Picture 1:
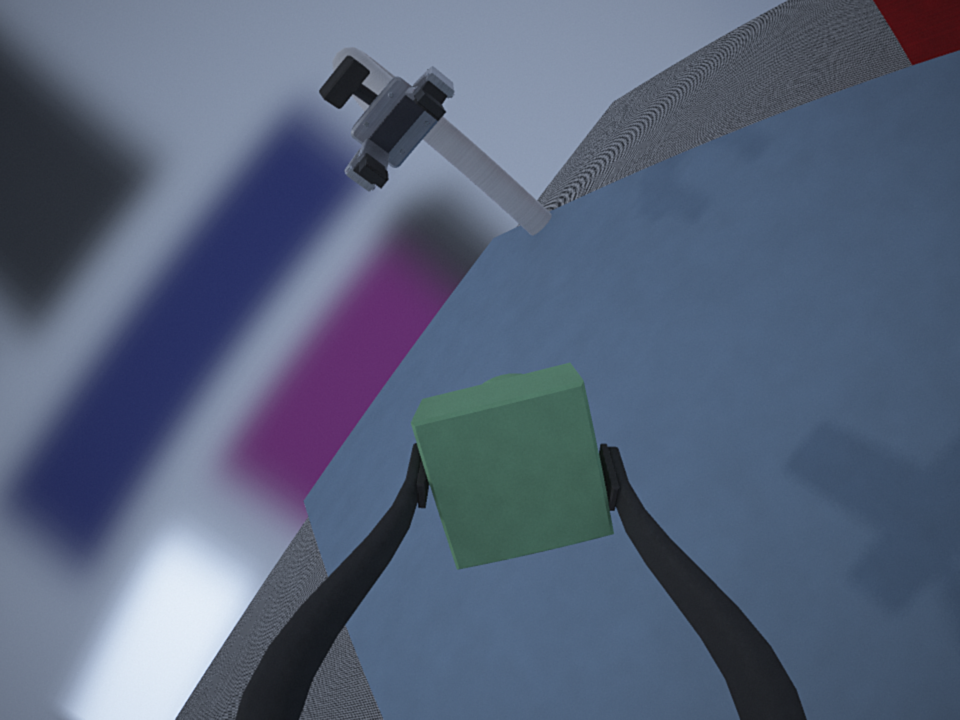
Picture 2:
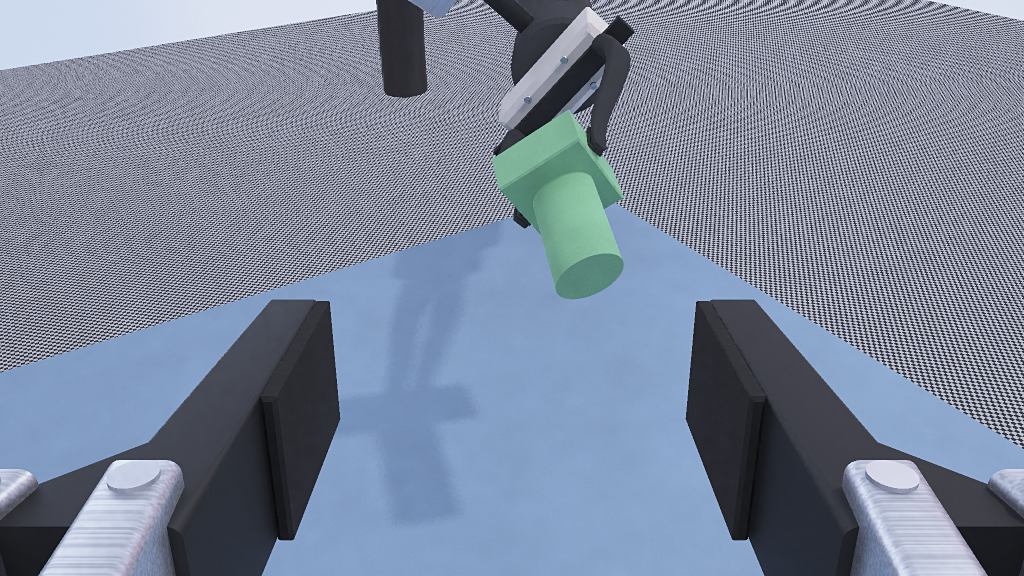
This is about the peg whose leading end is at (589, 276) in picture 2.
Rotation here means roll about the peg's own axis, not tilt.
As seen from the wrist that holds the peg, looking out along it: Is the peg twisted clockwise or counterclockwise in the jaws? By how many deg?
counterclockwise, 15.5°
